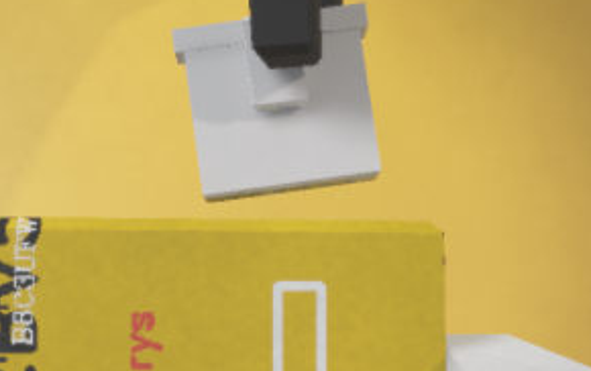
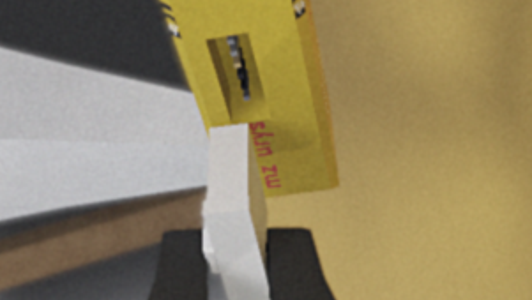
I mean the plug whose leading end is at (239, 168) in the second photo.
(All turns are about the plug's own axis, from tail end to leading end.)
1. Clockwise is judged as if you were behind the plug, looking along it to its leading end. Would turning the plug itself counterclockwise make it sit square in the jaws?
No
